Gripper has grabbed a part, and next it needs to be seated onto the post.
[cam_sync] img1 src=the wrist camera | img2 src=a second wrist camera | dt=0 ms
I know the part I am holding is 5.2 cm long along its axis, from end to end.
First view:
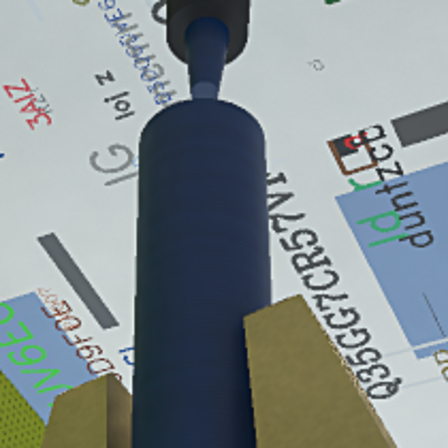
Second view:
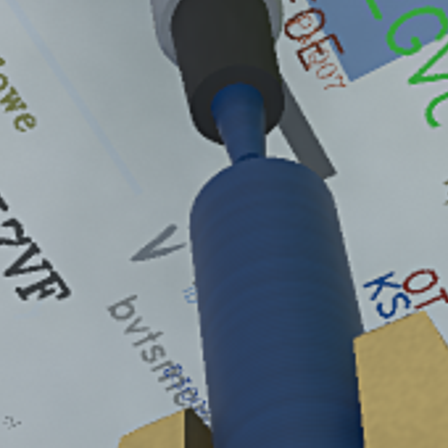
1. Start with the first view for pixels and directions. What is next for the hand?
Tilt the part's tail end 2.1° to the left and 3.7° toward the viewer, pivoting on its leading end. Then push it straight on.
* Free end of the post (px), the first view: (204, 93)
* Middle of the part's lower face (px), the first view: (201, 143)
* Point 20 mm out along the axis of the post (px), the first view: (199, 214)
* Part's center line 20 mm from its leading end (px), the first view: (203, 282)
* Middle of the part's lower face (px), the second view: (262, 219)
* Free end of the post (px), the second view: (250, 166)
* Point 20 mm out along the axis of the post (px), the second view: (278, 295)
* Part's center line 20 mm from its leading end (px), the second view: (284, 347)
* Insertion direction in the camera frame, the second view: [-0.07, -0.69, 0.72]
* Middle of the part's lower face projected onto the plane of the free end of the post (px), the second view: (251, 166)
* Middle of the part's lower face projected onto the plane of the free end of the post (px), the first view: (204, 93)
